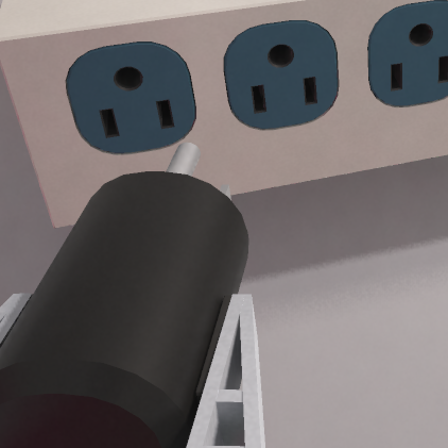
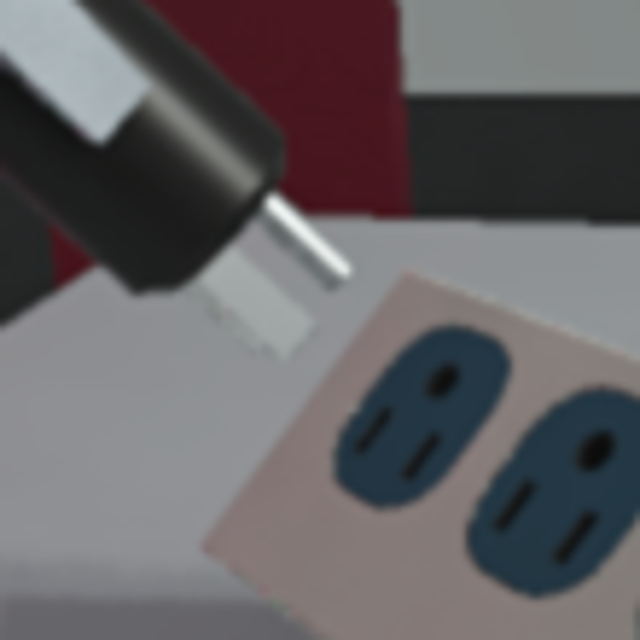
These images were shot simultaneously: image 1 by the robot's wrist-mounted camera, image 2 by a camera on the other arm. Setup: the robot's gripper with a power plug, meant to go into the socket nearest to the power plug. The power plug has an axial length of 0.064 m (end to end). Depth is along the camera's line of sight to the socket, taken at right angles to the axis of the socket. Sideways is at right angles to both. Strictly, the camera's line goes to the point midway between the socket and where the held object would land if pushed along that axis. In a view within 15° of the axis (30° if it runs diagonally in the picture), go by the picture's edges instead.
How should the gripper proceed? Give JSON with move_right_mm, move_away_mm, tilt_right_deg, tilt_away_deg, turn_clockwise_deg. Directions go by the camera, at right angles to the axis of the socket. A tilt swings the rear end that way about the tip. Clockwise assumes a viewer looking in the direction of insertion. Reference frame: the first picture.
{"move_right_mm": -11.3, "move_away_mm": 0.4, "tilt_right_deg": 18, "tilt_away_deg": 2, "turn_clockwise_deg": 0}

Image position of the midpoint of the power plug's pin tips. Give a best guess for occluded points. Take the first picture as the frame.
(193, 175)

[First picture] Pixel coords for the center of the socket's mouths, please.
(133, 100)

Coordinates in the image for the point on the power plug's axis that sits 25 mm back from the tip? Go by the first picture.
(158, 257)

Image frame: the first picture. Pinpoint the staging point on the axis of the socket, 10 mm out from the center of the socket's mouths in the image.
(133, 124)

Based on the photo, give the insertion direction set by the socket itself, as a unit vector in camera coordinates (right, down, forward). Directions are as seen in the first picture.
[-0.27, -0.52, 0.81]

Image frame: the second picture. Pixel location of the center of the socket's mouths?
(418, 414)

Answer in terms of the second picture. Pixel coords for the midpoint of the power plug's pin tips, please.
(312, 312)

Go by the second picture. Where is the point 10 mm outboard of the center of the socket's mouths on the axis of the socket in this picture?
(373, 375)

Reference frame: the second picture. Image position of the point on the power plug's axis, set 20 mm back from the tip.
(201, 209)

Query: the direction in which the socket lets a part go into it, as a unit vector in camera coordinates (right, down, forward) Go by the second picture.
[0.69, 0.58, 0.43]

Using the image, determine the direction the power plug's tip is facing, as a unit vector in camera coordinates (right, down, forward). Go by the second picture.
[0.73, 0.67, 0.13]

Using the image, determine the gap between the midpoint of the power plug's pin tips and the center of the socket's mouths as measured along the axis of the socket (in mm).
31.1

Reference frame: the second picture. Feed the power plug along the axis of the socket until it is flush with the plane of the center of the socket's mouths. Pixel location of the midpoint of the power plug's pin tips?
(459, 441)

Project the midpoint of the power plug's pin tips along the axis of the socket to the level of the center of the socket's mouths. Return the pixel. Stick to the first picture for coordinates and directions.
(183, 95)
